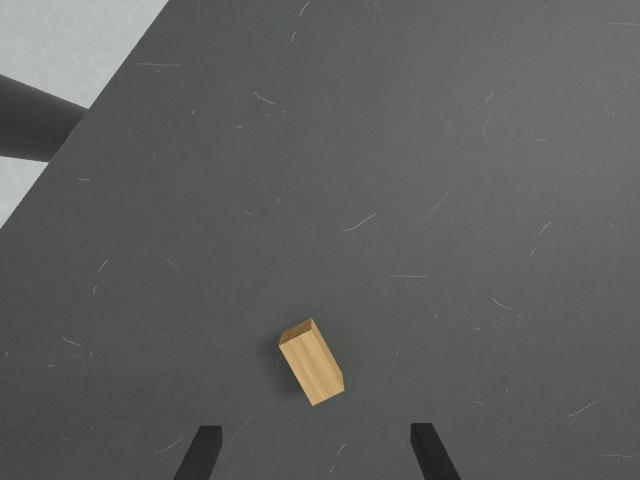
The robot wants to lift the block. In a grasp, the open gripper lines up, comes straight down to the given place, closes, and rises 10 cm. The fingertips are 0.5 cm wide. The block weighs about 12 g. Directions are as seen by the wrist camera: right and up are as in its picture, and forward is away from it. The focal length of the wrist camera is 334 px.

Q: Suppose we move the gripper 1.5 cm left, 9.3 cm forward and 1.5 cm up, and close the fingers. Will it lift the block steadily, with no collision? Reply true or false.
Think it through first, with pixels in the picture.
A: Open fingertips: [241, 325] and [346, 324]
Their height above the table: 1.2 cm
Way in: clear.
The fingers overlap it by 0.9 cm from their tips.
They meet a corner or a slope.
That's too steep for friction to hold.
Answer: false

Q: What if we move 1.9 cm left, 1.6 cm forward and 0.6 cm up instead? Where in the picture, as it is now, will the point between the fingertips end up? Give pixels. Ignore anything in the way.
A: [271, 394]
